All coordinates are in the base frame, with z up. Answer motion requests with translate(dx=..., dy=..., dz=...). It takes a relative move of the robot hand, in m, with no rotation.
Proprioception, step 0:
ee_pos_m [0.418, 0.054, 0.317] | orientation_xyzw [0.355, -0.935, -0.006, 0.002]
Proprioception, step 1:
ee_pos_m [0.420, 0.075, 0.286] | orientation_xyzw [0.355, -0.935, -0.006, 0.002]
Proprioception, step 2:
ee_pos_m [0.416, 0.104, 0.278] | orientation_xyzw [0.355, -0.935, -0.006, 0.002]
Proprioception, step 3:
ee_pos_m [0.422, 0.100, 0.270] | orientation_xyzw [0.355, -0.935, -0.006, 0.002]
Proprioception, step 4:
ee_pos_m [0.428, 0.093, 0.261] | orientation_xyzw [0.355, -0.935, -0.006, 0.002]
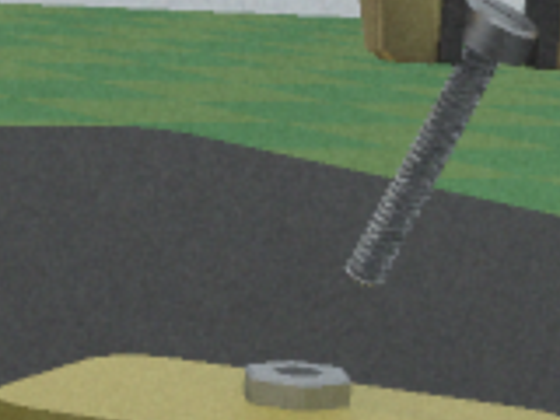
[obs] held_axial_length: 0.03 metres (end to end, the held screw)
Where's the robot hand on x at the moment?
0.428 m

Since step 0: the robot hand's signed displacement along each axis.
[0.010, 0.039, -0.056]

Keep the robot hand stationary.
translate(dx=0.000, dy=0.000, dz=0.000)
